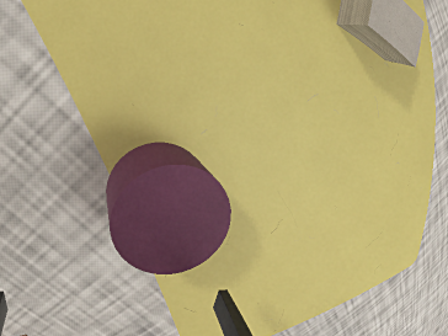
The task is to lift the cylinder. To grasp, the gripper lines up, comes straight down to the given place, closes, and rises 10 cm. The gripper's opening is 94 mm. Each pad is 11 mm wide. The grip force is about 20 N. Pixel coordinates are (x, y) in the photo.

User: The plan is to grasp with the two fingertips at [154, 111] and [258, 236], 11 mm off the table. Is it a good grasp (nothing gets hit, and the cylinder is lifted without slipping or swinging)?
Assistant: No
